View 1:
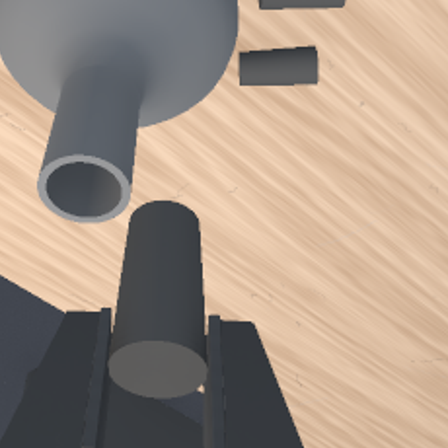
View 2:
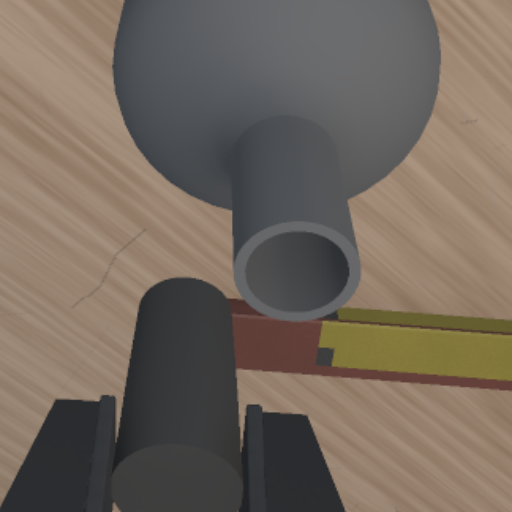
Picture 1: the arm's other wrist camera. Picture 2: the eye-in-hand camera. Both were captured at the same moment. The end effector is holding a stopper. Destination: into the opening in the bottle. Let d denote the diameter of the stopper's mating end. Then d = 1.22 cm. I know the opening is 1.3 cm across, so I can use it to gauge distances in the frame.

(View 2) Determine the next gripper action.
Shift the stopper 13.9 mm right. Then guide it straight in.
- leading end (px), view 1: (164, 225)
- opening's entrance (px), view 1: (83, 190)
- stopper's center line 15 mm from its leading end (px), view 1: (160, 305)
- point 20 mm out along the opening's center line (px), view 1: (66, 287)
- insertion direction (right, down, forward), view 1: [0.07, -0.58, 0.81]
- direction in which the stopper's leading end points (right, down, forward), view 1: [0.07, -0.58, 0.81]
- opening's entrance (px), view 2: (296, 272)
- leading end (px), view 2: (184, 313)
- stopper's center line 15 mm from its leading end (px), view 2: (180, 410)
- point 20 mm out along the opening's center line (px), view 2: (310, 393)
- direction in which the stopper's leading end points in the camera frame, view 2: [0.07, -0.47, 0.88]
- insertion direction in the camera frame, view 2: [0.07, -0.47, 0.88]
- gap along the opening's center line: 7.7 mm
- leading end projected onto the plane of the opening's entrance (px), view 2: (186, 272)
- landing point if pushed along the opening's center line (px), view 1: (165, 191)
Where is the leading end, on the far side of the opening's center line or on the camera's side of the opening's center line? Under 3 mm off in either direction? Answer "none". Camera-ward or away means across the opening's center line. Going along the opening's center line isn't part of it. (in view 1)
none
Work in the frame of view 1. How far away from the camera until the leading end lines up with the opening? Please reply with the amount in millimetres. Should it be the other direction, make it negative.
2.1
